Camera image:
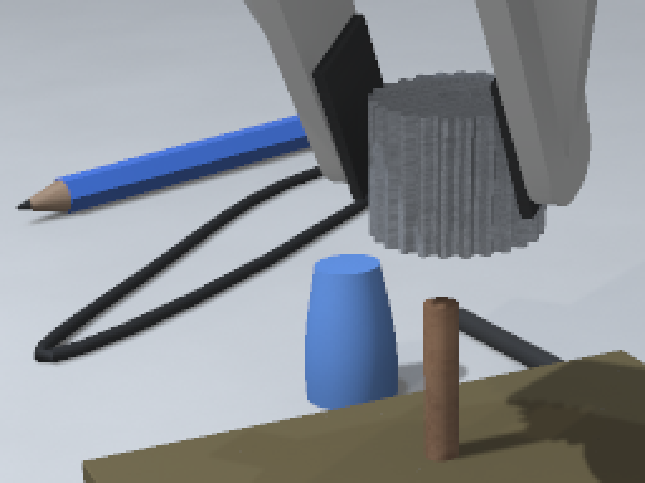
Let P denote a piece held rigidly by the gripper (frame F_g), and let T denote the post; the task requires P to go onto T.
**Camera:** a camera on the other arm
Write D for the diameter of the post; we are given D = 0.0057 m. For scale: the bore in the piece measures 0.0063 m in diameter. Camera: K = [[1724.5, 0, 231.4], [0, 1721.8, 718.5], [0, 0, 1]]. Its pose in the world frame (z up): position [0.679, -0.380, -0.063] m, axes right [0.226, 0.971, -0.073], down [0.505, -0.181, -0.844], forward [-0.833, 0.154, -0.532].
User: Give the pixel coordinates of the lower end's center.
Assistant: [456, 229]

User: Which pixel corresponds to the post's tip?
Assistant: [440, 302]

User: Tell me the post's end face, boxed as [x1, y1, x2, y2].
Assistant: [422, 297, 457, 308]

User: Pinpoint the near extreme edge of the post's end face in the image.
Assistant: [440, 308]

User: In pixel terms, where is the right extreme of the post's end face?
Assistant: [457, 302]

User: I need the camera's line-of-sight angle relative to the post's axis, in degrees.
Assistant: 71.0°

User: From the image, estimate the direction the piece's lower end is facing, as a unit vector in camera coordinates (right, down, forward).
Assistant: [0.06, 0.83, 0.56]

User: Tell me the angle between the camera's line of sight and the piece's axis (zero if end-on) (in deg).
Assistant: 71.5°

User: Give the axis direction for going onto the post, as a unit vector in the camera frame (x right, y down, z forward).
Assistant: [0.07, 0.84, 0.53]

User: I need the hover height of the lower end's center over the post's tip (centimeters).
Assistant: 1.06 cm

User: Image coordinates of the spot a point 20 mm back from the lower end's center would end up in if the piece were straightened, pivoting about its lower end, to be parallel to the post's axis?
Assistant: [456, 101]

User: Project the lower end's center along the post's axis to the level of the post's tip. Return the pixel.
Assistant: [457, 292]

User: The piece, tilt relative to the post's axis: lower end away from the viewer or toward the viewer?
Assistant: away

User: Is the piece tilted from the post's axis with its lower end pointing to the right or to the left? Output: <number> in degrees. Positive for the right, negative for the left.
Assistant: -1.1

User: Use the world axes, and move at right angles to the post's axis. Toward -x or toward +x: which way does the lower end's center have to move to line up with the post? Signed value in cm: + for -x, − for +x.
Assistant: -0.37

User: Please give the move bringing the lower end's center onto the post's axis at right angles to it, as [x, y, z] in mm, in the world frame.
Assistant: [3.7, -4.1, 0.0]

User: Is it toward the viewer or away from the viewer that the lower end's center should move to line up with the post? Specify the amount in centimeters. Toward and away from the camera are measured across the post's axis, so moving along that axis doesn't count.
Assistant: toward, 0.48 cm

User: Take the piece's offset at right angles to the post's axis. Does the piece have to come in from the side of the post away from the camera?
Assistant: Yes

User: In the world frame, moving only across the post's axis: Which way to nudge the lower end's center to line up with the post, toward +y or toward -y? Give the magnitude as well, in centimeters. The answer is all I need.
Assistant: -y, 0.41 cm

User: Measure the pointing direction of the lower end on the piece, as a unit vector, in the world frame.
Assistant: [-0.04, -0.01, -1.00]

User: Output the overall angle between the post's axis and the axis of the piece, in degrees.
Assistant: 2.1°
